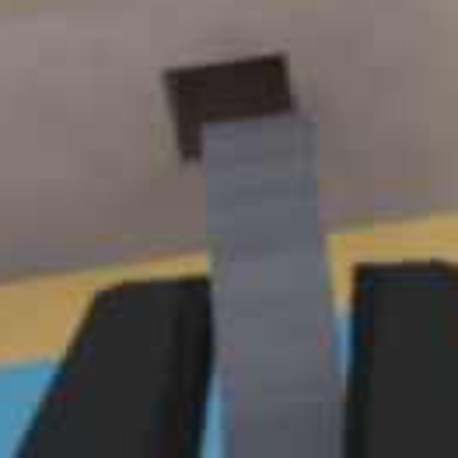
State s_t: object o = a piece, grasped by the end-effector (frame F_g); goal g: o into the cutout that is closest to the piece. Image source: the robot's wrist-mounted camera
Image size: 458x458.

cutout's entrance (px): [232, 111]
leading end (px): [261, 150]
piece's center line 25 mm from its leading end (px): [287, 423]
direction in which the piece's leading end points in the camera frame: [-0.13, -0.69, 0.71]
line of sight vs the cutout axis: 39 degrees
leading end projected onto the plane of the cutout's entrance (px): [259, 133]
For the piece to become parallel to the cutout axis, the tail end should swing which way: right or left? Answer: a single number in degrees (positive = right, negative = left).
1
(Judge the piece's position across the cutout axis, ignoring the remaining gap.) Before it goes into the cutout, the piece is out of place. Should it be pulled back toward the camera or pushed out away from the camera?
Pulled back
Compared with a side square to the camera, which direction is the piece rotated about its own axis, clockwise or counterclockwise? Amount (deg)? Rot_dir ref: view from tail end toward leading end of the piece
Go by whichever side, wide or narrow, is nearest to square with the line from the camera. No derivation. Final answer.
counterclockwise, 4 degrees
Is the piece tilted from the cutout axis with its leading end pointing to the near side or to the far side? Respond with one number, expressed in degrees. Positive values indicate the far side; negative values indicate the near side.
-6
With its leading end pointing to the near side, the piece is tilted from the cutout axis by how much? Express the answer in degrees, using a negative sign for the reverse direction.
6
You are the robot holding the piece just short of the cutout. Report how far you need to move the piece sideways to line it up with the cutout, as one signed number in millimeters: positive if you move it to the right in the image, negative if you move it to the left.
-1.8 mm
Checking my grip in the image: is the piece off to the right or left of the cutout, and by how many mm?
Right, 1.8 mm
